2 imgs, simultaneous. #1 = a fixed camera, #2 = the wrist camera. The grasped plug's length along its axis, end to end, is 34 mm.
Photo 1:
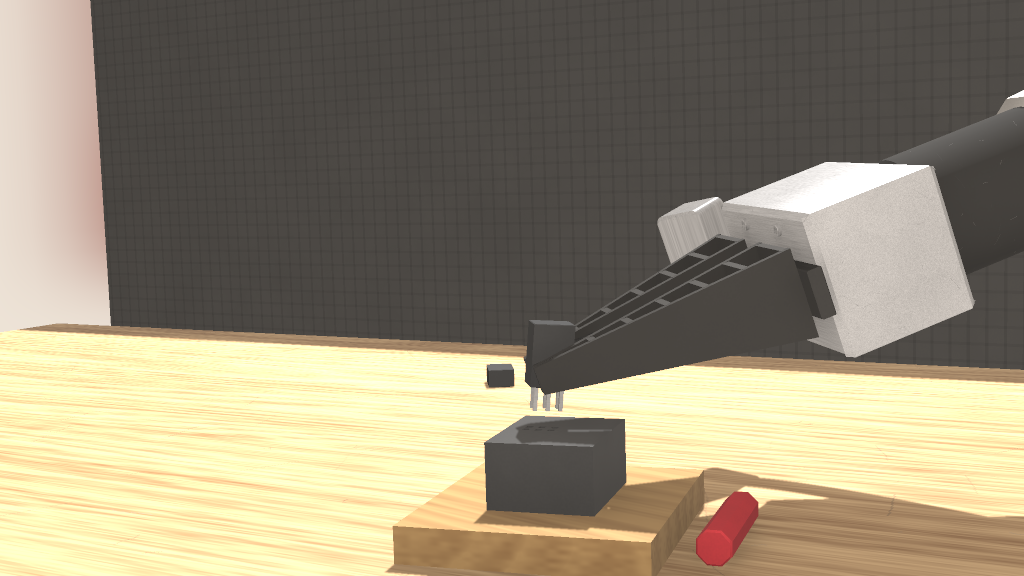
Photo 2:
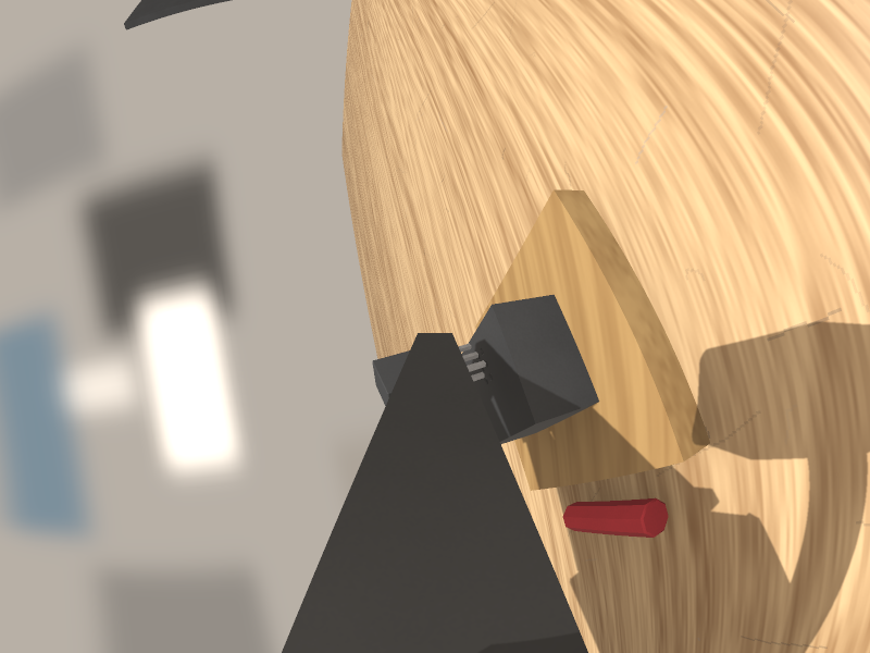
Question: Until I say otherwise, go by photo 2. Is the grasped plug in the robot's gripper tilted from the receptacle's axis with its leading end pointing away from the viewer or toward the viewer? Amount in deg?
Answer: 3 deg away
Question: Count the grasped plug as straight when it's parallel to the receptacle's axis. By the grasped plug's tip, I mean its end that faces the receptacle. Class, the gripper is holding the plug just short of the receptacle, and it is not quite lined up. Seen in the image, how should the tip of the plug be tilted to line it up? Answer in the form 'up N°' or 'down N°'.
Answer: down 5°
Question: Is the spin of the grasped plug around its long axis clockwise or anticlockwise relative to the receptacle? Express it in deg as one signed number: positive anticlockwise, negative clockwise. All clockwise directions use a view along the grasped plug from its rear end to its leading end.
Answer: 29
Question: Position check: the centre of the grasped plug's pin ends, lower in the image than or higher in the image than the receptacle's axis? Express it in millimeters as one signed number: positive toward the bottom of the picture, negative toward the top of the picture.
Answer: -3
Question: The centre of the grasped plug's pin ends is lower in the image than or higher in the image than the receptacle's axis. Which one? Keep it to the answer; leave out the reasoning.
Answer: higher
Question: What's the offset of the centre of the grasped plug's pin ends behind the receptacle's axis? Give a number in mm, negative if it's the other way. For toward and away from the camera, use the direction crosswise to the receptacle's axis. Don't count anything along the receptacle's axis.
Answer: -8
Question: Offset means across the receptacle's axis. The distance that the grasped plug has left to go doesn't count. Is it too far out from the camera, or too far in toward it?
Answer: Too far in toward the camera, 8 mm.
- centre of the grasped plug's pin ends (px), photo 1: (546,409)
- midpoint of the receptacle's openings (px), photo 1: (540,428)
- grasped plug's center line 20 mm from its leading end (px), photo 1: (549,359)
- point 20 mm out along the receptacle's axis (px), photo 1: (538,377)
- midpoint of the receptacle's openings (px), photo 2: (484,366)
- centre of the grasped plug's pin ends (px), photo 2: (476,360)
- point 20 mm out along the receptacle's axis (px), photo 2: (433,377)
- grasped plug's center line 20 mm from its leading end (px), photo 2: (423,376)
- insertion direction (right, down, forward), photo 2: [0.95, -0.17, 0.27]
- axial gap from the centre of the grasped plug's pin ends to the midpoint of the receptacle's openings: 6 mm
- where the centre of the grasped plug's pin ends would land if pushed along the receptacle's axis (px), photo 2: (491,357)
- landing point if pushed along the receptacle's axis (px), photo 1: (546,423)
